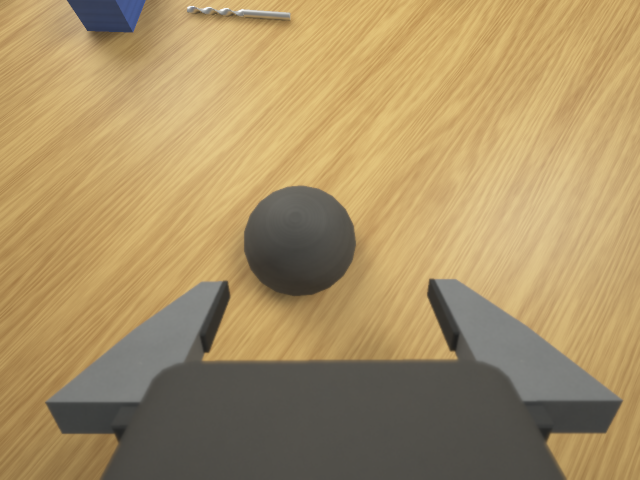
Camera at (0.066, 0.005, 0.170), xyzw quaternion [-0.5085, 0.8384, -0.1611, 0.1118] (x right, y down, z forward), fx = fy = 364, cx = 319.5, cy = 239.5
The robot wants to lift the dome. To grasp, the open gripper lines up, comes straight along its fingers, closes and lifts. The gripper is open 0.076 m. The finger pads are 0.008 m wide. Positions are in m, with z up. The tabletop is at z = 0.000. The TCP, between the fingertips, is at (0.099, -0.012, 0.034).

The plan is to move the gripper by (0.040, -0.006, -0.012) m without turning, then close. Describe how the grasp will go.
It slips out of the fingers as they lift.

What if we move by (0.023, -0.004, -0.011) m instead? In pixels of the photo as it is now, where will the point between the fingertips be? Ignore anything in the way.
(311, 244)

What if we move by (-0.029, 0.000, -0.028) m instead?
(359, 362)
